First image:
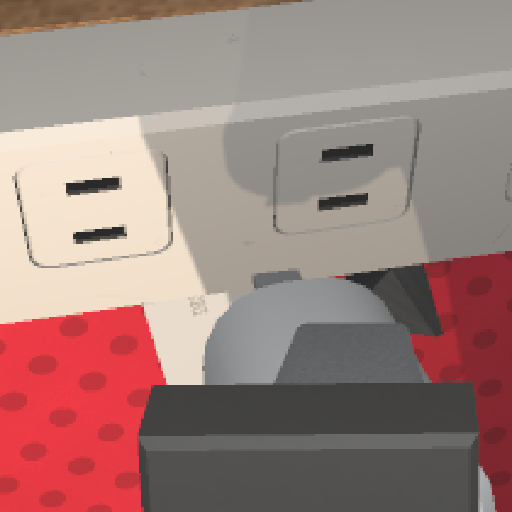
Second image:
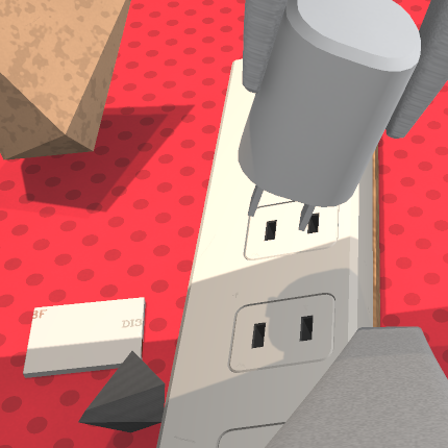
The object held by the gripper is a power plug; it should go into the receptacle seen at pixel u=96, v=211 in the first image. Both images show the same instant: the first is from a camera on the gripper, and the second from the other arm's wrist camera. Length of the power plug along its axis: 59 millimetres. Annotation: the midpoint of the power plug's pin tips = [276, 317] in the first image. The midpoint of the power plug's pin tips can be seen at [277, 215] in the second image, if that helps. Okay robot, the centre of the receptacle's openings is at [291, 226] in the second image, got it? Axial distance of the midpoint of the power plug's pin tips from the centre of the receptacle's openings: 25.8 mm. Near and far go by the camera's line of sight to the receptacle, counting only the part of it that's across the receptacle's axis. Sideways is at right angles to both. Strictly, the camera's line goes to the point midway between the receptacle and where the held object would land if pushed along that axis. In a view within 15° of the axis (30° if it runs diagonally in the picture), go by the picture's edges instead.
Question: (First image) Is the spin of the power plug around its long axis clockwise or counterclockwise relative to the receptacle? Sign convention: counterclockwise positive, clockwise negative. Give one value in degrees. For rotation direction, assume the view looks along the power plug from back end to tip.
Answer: -2.9
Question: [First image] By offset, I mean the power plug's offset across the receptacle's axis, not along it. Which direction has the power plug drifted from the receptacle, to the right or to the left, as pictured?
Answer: It has drifted to the right.
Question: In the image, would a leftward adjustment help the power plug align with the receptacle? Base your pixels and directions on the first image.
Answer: Yes
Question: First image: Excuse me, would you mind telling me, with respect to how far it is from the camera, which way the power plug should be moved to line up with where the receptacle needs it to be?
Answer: Farther from the camera
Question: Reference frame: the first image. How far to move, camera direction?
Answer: 4 mm away from the camera.
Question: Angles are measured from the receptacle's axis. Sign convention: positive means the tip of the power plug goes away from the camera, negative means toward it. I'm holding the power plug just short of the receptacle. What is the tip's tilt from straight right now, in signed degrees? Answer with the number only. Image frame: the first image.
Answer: 33.0
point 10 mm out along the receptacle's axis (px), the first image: [102, 267]
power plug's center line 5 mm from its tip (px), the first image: [283, 333]
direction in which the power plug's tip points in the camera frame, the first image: [-0.22, -0.26, 0.94]
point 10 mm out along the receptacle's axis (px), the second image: [281, 201]
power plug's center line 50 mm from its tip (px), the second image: [343, 53]
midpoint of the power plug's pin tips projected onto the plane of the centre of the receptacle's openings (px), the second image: [306, 283]
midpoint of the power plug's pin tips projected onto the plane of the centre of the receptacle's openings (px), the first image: [247, 169]
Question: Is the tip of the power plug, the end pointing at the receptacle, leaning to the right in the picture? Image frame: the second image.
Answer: No
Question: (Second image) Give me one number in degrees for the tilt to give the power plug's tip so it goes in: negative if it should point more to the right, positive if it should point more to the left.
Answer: -30.3°
